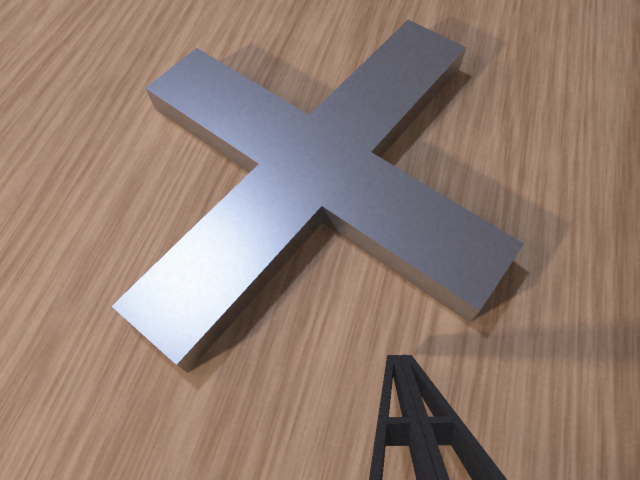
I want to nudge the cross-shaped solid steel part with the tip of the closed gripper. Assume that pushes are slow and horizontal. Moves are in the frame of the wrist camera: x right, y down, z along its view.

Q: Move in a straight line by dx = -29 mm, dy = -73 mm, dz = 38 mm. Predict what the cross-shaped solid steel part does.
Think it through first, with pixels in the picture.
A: The push goes from (399, 361) to (305, 143).
In the picture, it goes mostly up.
The center of mass is at (315, 167).
The push's line passes through the center of mass.
Pushing up, through the center of mass, slides it with almost no turn.
Answer: It slides along with almost no turn.
